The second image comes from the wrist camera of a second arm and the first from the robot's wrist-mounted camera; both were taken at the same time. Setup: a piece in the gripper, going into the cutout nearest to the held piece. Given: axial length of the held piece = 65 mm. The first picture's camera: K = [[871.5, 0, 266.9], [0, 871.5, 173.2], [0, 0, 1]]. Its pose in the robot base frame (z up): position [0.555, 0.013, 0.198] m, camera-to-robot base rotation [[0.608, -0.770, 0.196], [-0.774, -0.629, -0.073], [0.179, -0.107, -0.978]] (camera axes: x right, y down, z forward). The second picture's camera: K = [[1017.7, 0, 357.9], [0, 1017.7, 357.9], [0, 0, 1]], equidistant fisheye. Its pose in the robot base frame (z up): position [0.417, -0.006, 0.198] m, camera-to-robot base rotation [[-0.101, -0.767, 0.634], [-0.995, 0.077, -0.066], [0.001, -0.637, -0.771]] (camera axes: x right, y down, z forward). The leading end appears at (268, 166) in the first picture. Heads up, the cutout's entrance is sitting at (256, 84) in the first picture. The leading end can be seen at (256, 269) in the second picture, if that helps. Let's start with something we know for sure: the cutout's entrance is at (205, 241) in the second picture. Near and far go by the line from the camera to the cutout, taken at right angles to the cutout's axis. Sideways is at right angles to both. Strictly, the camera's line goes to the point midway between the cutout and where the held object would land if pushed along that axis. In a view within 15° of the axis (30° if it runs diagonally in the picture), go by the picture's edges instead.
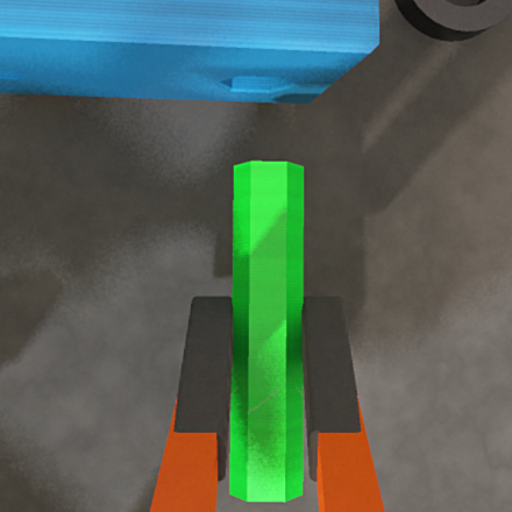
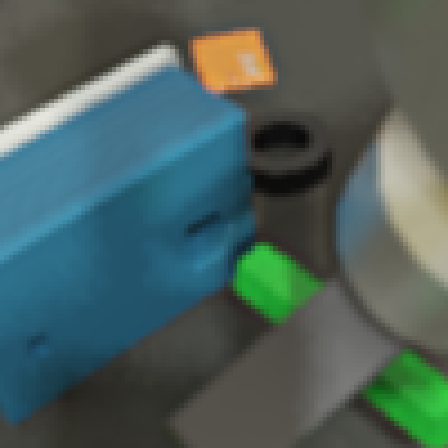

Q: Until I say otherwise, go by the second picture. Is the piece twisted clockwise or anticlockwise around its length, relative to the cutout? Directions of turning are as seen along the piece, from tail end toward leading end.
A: anticlockwise
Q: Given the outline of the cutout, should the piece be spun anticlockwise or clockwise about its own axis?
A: clockwise
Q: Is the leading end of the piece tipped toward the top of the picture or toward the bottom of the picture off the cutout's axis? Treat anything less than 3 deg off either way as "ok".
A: ok
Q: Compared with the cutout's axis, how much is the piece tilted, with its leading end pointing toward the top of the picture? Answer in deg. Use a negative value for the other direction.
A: 0
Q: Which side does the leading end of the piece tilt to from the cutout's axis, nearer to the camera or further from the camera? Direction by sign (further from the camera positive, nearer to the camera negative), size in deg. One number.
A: +2
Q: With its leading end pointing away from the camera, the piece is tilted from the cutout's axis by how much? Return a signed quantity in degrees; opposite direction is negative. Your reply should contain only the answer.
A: +2
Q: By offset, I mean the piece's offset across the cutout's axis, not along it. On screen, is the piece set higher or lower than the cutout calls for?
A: higher
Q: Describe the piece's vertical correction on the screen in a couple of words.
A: Move it down
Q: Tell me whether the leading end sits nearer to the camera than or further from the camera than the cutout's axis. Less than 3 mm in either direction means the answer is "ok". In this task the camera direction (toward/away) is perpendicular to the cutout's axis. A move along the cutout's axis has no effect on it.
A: ok
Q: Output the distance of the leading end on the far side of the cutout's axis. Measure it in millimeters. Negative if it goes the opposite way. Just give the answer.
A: +0.9
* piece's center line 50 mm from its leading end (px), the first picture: (266, 414)
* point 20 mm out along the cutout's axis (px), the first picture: (256, 180)
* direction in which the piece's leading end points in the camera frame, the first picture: [0.01, -0.99, 0.14]
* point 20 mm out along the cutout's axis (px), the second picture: (256, 282)
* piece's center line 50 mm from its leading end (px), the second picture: (401, 383)
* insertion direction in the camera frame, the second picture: [-0.69, -0.56, 0.46]
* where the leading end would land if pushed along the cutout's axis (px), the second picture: (213, 235)
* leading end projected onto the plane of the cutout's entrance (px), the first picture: (268, 85)
